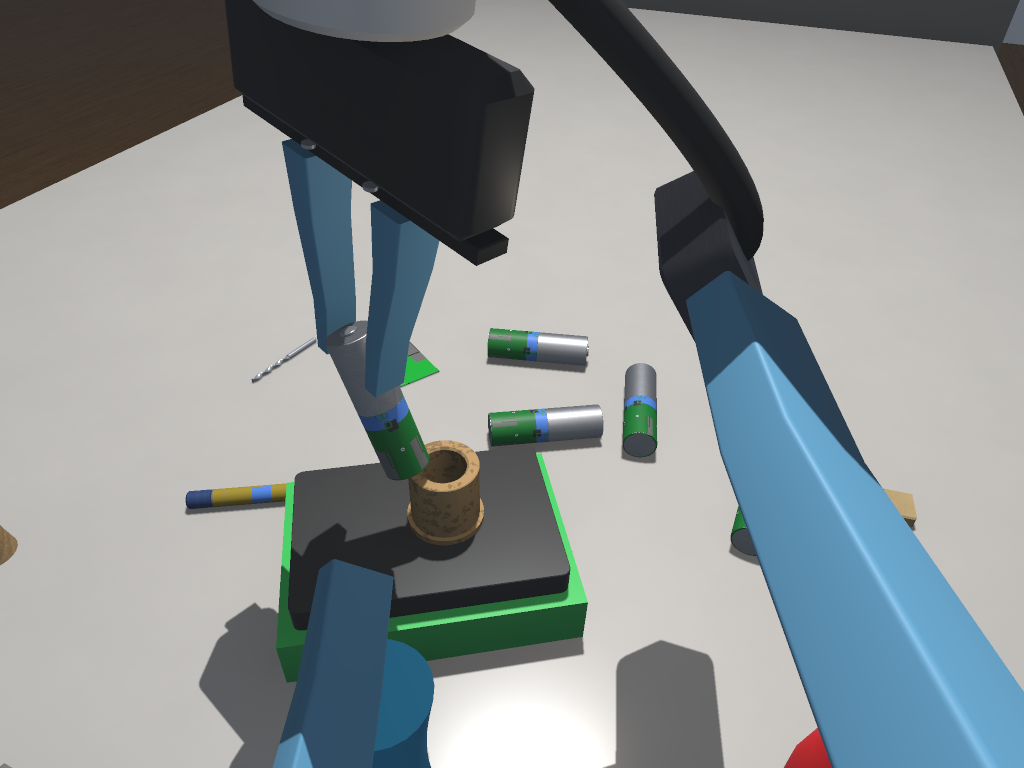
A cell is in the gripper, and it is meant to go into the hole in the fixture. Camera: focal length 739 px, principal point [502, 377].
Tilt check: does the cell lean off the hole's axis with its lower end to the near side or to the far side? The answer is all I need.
near side
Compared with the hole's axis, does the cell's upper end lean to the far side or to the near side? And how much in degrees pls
far side, 11°
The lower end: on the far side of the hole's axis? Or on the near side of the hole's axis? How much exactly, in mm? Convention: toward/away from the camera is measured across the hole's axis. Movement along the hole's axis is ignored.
near side, 3.7 mm
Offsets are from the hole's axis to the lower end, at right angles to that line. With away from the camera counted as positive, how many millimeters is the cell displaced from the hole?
-3.7 mm
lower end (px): [407, 465]
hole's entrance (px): [443, 464]
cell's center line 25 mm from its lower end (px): [388, 421]
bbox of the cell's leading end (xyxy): [386, 451, 429, 481]
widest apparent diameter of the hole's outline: 47 px
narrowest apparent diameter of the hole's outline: 33 px
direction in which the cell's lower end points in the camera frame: [0.28, 0.83, 0.48]
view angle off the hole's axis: 45°
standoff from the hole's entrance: 4.8 mm
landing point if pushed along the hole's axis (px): [408, 473]
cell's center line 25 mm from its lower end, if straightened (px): [404, 424]
